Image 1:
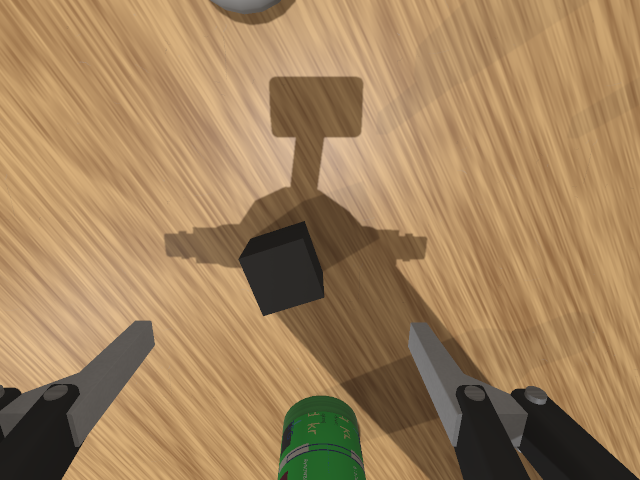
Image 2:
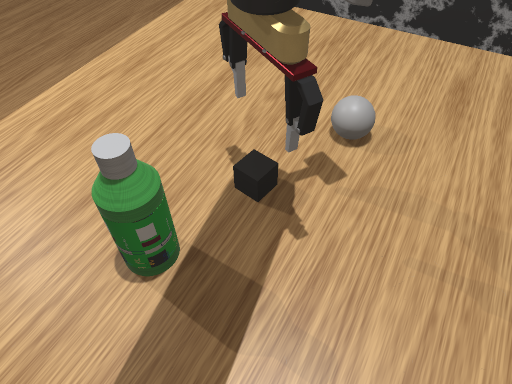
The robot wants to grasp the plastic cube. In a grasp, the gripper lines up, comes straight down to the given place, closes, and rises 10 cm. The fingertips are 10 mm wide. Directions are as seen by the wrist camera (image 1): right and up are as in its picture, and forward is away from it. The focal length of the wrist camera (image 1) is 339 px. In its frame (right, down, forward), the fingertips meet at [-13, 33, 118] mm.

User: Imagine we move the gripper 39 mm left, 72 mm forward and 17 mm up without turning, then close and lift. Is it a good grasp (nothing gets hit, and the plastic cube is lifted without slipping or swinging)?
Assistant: No.

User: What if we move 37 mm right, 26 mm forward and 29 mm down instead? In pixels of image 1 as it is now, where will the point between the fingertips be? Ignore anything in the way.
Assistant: [375, 384]

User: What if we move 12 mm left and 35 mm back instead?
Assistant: [216, 373]

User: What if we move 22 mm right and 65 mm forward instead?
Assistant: [336, 300]

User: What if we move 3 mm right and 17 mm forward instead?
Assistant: [295, 322]

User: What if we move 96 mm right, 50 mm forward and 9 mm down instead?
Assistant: [486, 324]

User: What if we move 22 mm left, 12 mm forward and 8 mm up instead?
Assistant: [229, 303]

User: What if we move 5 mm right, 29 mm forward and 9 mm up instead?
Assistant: [300, 295]
